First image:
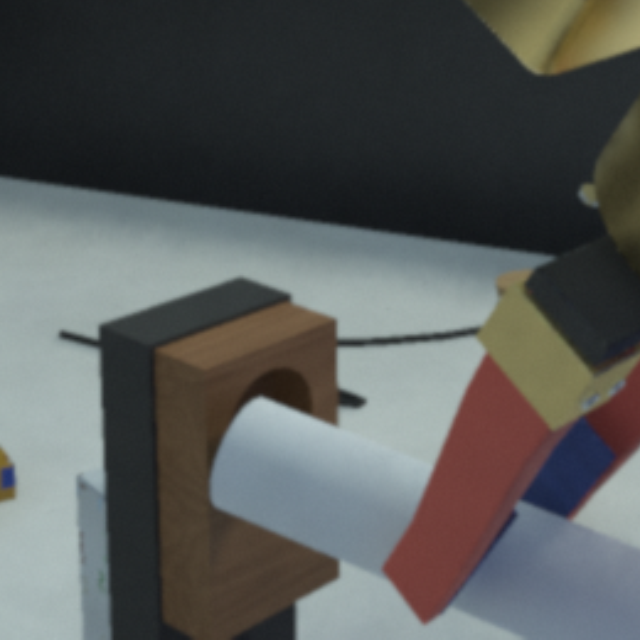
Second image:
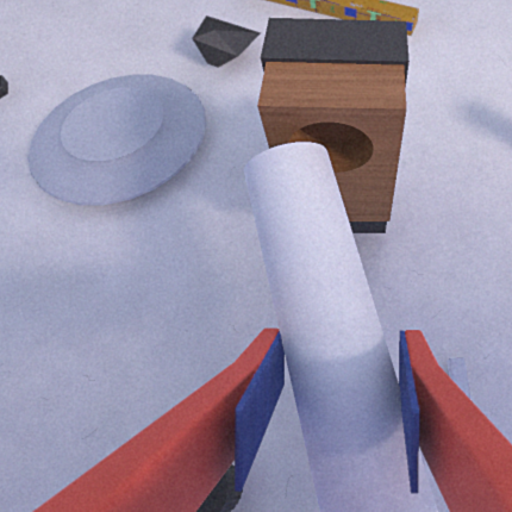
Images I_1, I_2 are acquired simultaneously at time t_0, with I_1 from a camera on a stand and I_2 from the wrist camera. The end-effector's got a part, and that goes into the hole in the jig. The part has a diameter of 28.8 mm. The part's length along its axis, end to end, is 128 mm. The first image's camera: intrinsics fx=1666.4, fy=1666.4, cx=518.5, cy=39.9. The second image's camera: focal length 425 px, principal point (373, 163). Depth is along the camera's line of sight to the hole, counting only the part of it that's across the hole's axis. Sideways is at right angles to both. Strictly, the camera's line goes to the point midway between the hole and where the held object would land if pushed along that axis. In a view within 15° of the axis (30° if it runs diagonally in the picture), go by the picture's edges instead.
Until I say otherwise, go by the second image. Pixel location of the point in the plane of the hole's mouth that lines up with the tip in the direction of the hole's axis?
(288, 150)

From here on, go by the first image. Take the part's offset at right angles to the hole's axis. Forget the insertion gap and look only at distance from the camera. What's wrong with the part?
Too close to the camera.

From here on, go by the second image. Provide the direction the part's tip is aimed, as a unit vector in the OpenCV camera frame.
[-0.31, -0.88, 0.35]

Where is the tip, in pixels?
(286, 163)

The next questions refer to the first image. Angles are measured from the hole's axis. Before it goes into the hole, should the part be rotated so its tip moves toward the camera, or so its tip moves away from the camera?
It should be rotated so its tip moves away from the camera.

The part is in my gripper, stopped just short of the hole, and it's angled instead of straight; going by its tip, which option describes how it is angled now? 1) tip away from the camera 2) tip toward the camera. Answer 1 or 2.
2

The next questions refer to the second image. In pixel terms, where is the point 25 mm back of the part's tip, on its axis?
(305, 231)

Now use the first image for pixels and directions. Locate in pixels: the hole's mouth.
(271, 422)

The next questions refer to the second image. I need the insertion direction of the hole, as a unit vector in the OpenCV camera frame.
[-0.01, -0.82, 0.57]

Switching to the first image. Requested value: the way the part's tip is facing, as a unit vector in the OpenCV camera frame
[-0.91, -0.28, 0.30]

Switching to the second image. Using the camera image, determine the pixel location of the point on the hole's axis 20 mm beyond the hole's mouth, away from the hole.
(328, 199)

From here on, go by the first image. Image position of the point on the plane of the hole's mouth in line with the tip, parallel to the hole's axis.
(227, 446)

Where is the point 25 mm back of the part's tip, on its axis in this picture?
(327, 488)

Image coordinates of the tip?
(241, 452)

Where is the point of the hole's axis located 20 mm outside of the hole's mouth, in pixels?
(324, 445)

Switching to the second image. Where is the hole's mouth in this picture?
(331, 149)

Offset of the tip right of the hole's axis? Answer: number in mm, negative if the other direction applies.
-15
